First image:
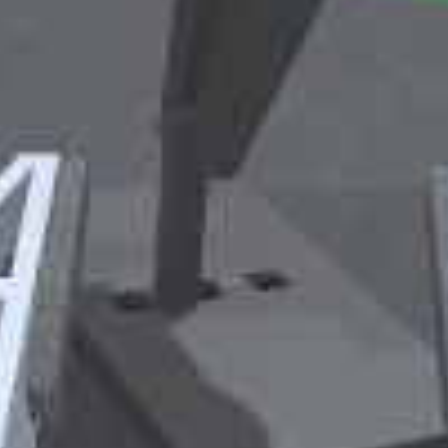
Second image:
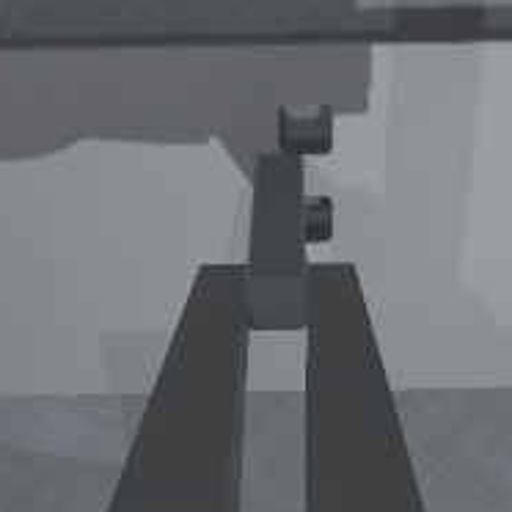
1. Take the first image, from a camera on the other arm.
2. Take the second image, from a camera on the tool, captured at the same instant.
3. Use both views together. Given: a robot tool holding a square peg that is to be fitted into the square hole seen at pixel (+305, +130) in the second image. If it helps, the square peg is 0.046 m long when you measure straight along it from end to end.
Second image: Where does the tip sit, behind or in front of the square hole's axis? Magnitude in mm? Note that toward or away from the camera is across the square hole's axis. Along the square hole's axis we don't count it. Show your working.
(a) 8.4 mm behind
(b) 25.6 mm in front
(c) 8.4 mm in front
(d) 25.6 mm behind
The second image: tip at (280, 177), square hole at (305, 130)
The first image: tip at (175, 299), square hole at (133, 300)
Let g be the gap along the axis, d the offset away from the second image's camera, and s the offset to the right in the second image
s ≈ -4.5 mm
In the second image it looks 8.3 mm out along the axis: 0.35 g + 0.94 d + 0.03 s = 8.3
In the first image it looks 0.9 mm out along the axis: 0.88 g + 0.18 d + 0.44 s = 0.9
Solving: g = 1.6 mm, d = 8.4 mm
Final answer: a
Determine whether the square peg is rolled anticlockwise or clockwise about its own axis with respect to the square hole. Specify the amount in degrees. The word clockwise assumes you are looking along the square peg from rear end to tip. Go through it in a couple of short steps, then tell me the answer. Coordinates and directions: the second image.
Across its tip, its midline runs from (255, 178) to (304, 177)
Matched to the square hole, that would run from (255, 178) to (304, 177)
So it's rolled about 0°
Final answer: 0 degrees
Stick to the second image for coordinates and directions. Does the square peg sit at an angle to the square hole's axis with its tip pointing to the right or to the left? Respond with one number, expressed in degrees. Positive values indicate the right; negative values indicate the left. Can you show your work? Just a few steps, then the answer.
Tip at (280, 177)
30 mm back along its center line: (277, 254)
If it were straight, that would be at (277, 254)
The difference has a component of 0.0 px to the left
At about 6.46 px/mm, that's 0.0 / 6.46 = 0.0 mm
Its rear end leans asin(0.0 / 30) = 0° that way
Final answer: 0
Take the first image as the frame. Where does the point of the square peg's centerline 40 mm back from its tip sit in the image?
(187, 138)
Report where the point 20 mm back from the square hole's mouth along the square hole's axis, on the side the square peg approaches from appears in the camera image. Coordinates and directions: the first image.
(138, 222)
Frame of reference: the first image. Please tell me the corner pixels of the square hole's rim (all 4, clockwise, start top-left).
(107, 294), (144, 288), (160, 306), (122, 312)
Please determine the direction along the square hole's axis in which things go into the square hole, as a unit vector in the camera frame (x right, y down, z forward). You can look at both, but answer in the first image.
[-0.09, 0.89, 0.44]
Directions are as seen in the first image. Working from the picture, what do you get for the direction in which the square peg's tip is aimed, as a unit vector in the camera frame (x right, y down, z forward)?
[-0.09, 0.89, 0.44]
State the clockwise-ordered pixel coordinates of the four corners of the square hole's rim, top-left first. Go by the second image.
(278, 105), (331, 104), (331, 154), (279, 155)
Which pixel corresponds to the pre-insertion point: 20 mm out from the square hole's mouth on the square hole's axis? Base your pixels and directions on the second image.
(306, 174)
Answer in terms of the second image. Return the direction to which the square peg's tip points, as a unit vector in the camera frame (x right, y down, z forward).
[0.00, -0.50, 0.87]
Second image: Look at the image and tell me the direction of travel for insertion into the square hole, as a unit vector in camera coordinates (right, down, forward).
[0.00, -0.50, 0.87]
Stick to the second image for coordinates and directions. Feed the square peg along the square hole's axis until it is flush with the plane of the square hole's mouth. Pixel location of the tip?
(280, 174)
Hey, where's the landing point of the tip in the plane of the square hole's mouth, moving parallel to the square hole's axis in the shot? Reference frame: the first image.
(174, 304)
